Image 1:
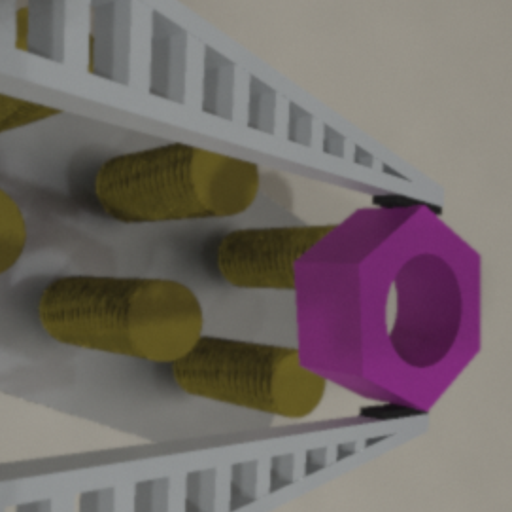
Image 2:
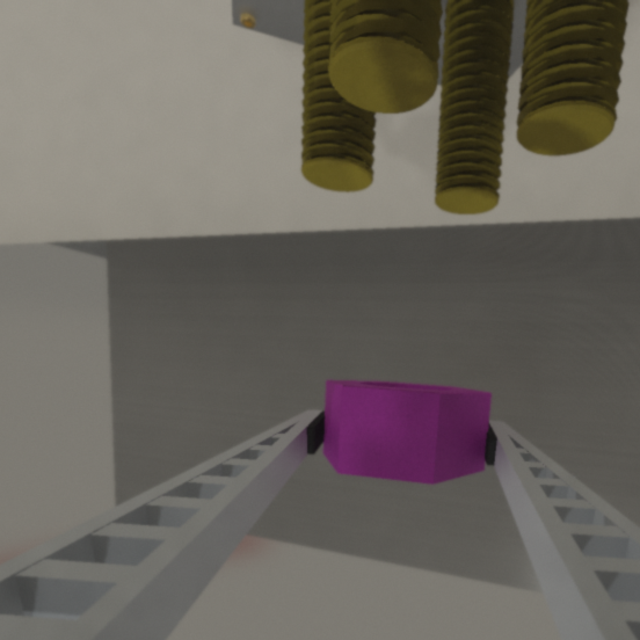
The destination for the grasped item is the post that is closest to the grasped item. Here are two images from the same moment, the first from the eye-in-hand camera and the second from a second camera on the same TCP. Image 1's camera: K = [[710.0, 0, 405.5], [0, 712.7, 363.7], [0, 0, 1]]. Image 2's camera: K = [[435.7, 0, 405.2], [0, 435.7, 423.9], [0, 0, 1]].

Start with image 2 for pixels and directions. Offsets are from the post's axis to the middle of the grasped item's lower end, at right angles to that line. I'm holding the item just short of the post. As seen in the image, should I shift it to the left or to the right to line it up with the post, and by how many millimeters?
To the left, 8.9 mm

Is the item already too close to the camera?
No

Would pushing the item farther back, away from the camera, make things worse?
Yes
